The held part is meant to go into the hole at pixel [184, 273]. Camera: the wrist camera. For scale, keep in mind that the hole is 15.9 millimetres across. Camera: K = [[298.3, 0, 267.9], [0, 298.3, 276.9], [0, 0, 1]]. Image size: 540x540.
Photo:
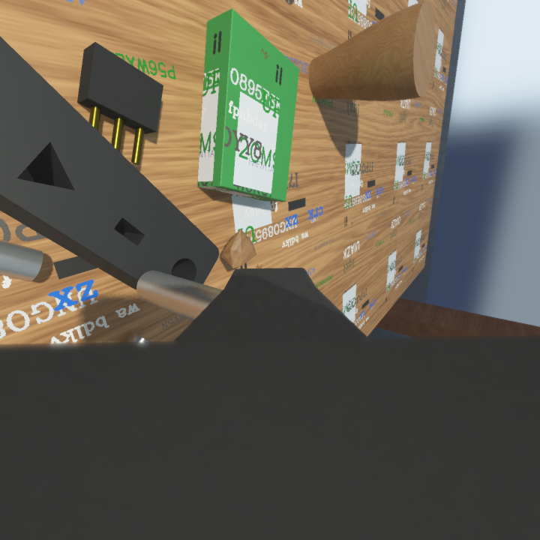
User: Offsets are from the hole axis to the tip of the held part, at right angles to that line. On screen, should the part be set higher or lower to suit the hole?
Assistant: higher

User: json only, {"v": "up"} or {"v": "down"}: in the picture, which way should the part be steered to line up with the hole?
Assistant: {"v": "up"}

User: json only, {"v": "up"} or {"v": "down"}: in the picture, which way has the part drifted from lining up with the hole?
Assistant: {"v": "down"}

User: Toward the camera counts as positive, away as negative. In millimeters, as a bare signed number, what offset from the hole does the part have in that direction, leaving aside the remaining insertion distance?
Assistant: 18.5

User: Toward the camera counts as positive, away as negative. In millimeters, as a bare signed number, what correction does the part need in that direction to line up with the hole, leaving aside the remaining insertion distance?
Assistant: -18.5

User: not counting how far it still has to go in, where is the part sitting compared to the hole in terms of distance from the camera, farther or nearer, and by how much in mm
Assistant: nearer, 18.5 mm
